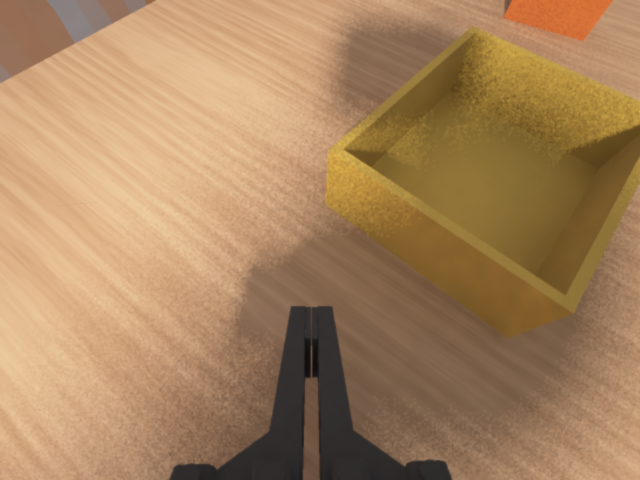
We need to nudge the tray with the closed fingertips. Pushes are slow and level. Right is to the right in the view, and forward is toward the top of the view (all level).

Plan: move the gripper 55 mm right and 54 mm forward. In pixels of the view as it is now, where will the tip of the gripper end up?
(441, 198)

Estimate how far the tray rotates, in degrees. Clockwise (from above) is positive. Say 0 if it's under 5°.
0

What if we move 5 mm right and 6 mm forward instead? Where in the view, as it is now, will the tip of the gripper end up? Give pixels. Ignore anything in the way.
(324, 308)

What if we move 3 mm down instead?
(310, 327)

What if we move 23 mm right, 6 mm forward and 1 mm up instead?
(377, 309)
